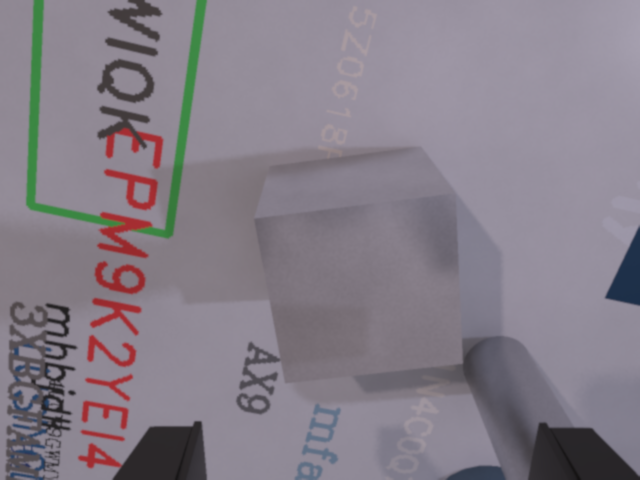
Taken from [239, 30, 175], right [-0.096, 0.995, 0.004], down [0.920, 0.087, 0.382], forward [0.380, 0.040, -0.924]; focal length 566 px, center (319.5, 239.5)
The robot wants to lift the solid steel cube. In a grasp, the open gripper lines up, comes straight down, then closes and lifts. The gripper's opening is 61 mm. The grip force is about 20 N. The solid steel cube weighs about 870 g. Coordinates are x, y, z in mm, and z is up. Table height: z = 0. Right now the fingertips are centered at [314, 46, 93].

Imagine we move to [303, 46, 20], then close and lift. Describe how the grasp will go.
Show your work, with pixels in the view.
Open fingertips: [250, 244] and [455, 245]
Their height above the table: 20 mm
Way in: clear.
The fingers overlap it by 28 mm from their tips.
Width at the pads: 49 mm
Once gripped, the pads press on it about 5° from head-on.
Weight: about 870 g
Center of mass: [357, 256], 2 mm horizontally from the middle of where it's gripped
The pads can hold that.
Answer: It's held firmly, and lifts cleanly.
